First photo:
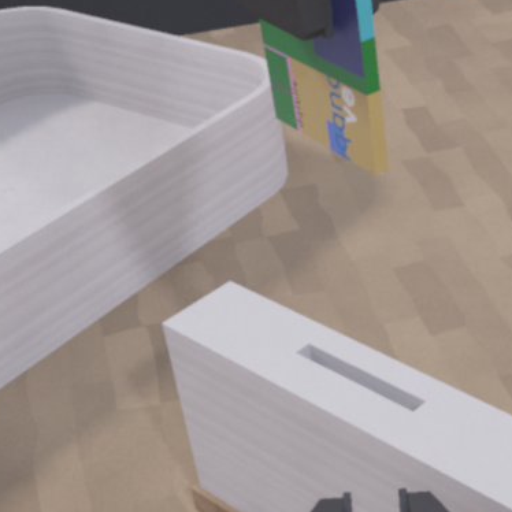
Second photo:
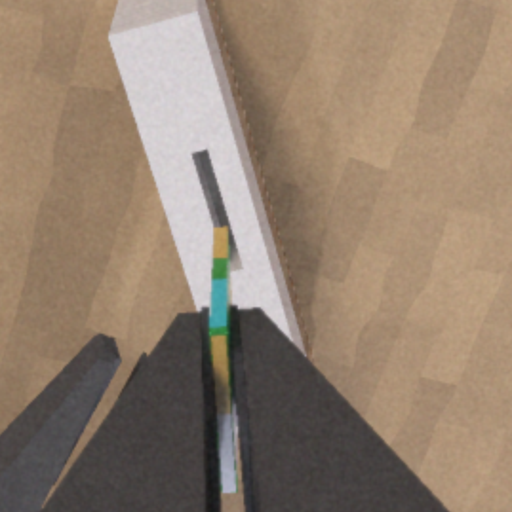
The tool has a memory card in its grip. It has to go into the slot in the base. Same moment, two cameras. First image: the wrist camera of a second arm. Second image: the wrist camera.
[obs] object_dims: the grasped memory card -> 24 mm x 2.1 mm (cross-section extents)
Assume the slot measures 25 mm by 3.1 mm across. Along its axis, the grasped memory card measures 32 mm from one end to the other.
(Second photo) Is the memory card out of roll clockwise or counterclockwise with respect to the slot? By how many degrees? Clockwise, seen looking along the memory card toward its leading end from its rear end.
clockwise, 12.0°
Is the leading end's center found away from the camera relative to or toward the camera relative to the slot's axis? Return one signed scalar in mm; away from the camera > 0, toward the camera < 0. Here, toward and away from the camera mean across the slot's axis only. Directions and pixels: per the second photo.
-2.2
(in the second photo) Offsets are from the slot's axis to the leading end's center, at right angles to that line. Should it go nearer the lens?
No
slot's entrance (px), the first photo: [358, 376]
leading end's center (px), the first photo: [330, 143]
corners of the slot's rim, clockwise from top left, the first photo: [295, 352], [308, 343], [426, 401], [413, 411]
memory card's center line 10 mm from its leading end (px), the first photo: [320, 74]
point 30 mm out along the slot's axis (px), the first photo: [342, 209]
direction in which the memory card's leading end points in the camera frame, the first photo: [0.09, 0.75, 0.65]
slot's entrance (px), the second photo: [217, 212]
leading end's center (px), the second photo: [225, 299]
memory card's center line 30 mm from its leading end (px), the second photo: [224, 405]
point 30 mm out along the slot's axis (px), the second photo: [221, 285]
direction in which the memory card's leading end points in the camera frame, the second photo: [-0.01, -0.39, 0.92]
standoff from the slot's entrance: 39.2 mm
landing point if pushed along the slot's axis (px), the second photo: [219, 201]
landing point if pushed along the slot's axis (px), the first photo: [353, 368]
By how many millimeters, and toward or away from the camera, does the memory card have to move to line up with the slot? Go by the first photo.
2.0 mm toward the camera.
